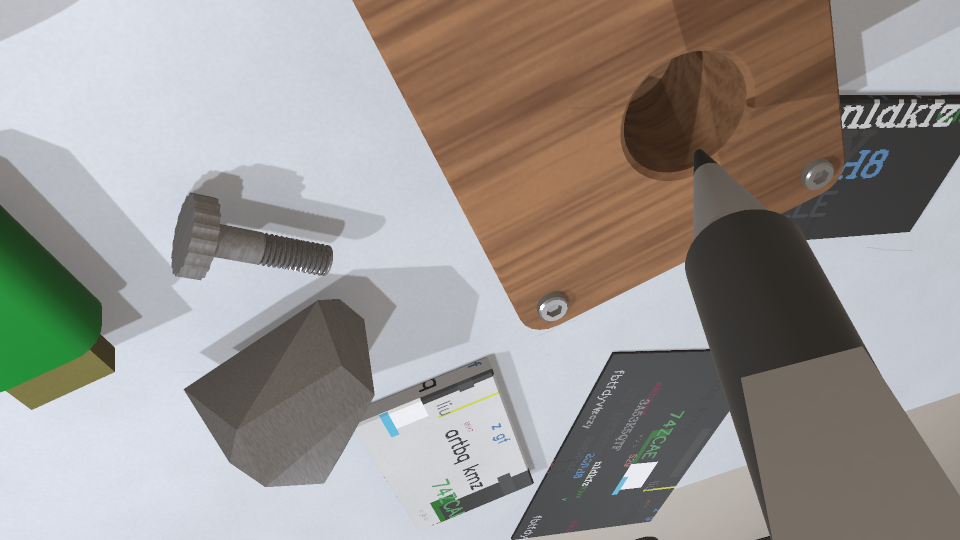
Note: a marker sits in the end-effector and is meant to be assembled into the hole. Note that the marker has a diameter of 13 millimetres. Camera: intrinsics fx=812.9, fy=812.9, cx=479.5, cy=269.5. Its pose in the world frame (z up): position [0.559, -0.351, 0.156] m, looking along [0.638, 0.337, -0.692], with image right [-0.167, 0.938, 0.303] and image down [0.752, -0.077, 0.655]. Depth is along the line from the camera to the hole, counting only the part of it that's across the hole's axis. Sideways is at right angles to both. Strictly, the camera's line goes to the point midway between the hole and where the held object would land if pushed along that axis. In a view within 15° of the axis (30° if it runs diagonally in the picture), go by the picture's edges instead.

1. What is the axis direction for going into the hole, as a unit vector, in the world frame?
[0.09, 0.05, -0.99]
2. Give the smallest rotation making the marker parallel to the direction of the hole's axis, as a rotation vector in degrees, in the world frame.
[-16, 0, -1]
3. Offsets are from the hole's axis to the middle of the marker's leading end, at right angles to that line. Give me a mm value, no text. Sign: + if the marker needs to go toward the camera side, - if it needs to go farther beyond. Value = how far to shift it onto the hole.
-0.7
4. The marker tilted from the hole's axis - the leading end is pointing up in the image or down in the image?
up
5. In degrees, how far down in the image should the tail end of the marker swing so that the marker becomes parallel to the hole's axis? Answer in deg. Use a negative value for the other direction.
-10
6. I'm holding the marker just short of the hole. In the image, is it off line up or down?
down
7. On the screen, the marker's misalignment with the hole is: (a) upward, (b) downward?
(b) downward
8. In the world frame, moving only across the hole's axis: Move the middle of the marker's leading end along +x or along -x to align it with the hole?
-x
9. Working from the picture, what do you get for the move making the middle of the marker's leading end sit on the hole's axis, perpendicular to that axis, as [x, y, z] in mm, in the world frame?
[-1.5, 2.0, 0.0]
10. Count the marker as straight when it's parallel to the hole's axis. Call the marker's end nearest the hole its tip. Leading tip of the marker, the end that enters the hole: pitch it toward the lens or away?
Toward the lens
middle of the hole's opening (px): [688, 117]
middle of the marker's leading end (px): [699, 153]
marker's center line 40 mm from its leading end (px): [785, 353]
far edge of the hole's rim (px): [722, 152]
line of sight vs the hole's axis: 40 deg
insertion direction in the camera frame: [-0.27, -0.59, 0.76]
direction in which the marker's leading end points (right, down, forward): [0.01, -0.59, 0.81]
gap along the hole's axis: 7.7 mm
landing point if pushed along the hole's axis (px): [673, 127]
